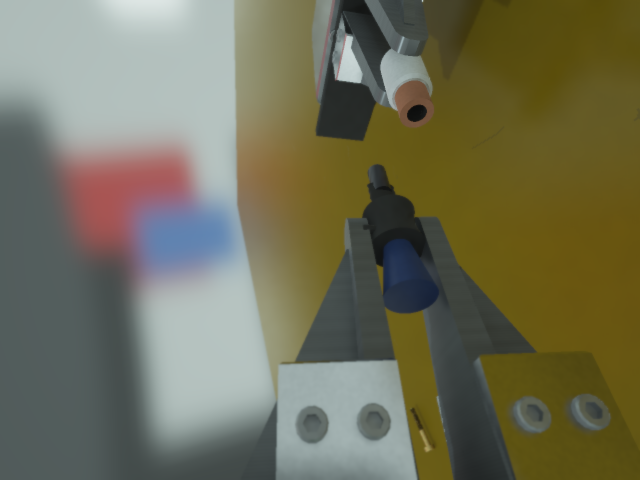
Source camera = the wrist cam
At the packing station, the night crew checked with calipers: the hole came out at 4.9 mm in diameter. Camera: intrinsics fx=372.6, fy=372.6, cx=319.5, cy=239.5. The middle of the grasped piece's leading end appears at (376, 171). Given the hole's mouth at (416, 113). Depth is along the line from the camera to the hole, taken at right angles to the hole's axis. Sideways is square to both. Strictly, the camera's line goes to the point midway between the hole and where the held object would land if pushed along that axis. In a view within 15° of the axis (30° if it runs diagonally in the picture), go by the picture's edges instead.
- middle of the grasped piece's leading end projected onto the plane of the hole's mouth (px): (372, 152)
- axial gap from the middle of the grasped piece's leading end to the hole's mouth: 7.4 mm
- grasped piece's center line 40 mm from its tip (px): (409, 293)
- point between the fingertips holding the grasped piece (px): (388, 222)
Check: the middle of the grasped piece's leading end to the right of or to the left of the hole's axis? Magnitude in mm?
left, 13.2 mm
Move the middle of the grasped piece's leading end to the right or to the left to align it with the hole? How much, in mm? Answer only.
right, 13.2 mm
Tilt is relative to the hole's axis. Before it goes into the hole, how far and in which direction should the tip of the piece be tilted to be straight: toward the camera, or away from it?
9° toward the camera
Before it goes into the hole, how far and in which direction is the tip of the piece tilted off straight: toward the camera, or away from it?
9° away from the camera
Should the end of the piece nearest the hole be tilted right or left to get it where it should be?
right
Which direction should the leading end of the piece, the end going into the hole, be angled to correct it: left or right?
right
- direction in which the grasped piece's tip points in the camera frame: [-0.04, -0.69, 0.72]
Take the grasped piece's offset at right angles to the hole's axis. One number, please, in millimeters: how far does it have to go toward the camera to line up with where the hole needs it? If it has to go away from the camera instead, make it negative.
+7.9 mm
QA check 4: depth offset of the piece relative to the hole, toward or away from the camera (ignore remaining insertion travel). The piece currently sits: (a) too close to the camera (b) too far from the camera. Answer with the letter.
b
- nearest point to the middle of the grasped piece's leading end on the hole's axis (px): (423, 132)
